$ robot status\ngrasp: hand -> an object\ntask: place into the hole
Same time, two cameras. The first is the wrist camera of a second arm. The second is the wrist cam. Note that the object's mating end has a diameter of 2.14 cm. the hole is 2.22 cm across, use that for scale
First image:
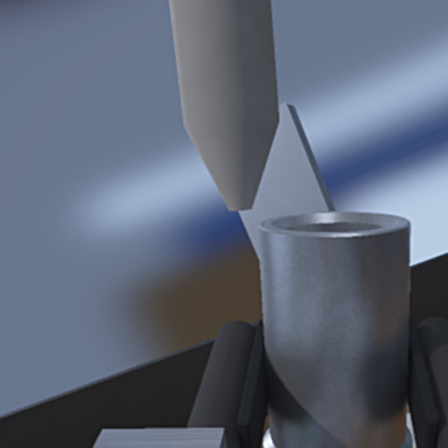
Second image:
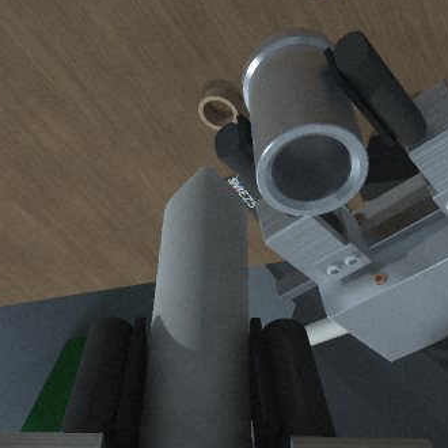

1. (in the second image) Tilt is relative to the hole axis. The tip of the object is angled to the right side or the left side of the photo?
It is angled to the right side.
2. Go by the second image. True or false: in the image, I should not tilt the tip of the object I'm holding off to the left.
False
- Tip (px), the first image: (240,209)
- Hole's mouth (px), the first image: (334,221)
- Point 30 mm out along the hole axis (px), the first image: (331,61)
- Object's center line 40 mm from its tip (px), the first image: (222,22)
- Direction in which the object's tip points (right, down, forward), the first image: [0.05, 0.96, 0.29]
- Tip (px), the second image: (207,173)
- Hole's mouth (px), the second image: (312,173)
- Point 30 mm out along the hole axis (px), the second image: (326,244)
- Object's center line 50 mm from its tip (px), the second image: (201,305)
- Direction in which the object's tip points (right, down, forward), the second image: [0.06, -0.73, 0.68]
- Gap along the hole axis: 0.4 mm
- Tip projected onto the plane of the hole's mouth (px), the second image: (207,173)
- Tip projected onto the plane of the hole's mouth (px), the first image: (240,211)
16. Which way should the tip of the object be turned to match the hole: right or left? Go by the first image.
Left
